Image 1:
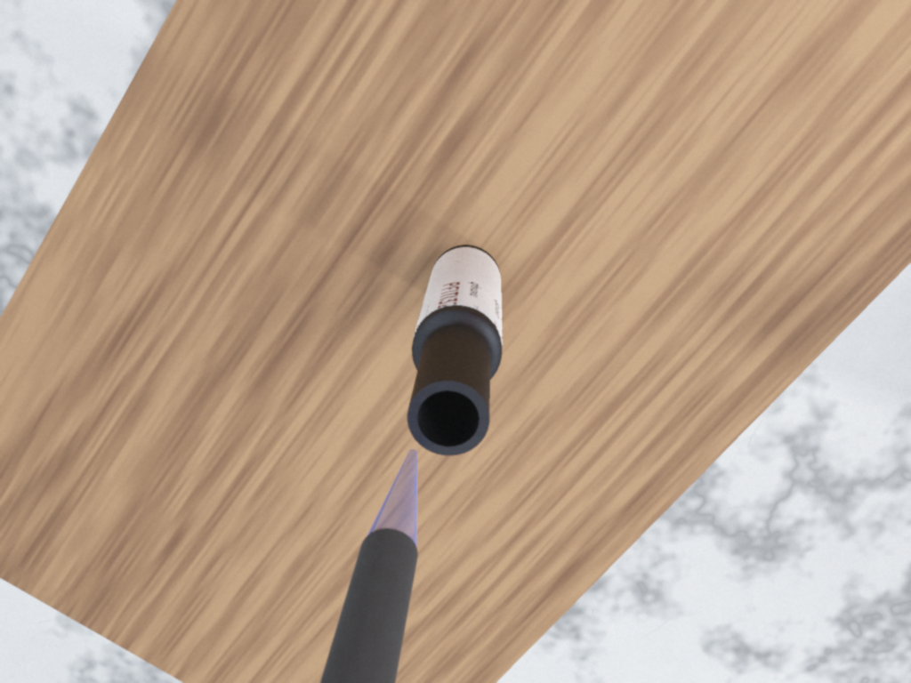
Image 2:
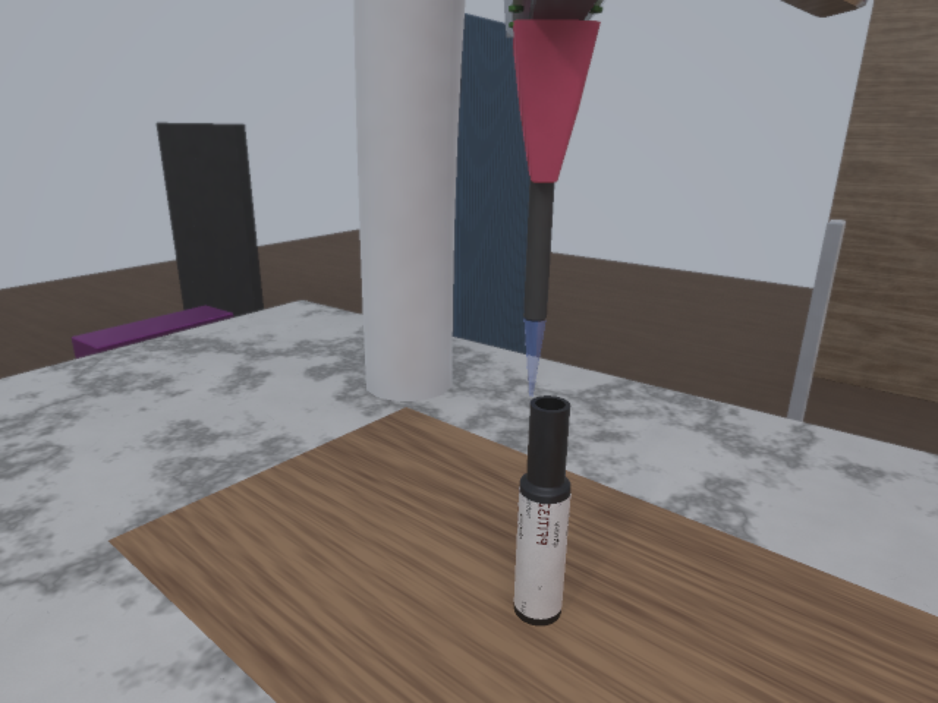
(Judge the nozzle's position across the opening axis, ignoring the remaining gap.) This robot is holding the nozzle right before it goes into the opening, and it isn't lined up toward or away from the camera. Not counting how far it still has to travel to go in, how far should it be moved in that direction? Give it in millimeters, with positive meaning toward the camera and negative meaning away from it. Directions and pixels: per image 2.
+6 mm

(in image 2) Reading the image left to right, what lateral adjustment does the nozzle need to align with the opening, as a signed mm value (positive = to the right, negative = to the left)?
+8 mm
